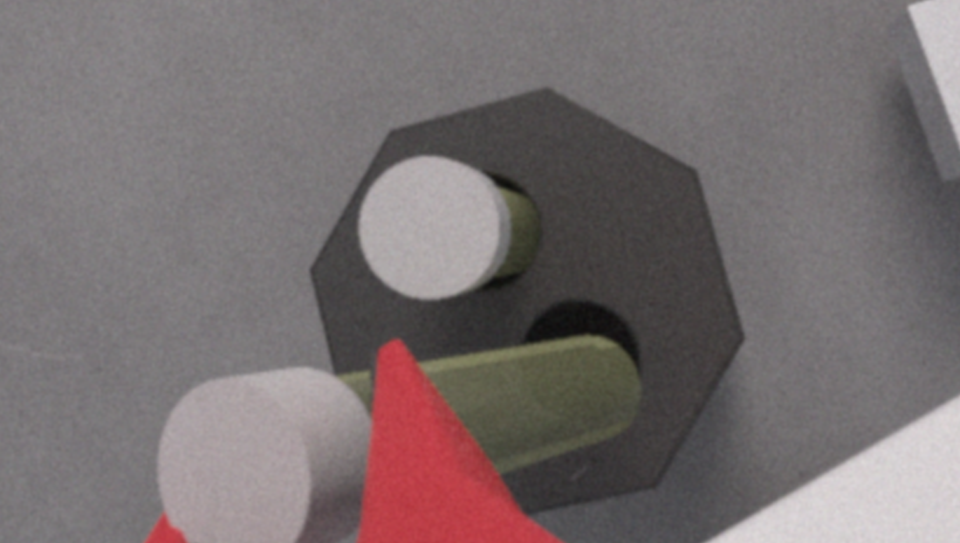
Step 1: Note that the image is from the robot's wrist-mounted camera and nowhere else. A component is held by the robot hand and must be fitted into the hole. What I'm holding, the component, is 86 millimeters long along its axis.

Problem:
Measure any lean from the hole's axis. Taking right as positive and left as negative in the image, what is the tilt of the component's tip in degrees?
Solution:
19°
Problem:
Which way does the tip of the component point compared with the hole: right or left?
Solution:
Right
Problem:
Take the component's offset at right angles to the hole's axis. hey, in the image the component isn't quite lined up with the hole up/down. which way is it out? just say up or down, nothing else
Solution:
down
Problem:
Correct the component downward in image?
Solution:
No
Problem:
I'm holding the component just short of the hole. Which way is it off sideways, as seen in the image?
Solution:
Right.
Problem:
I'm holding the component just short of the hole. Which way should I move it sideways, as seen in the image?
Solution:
Left.
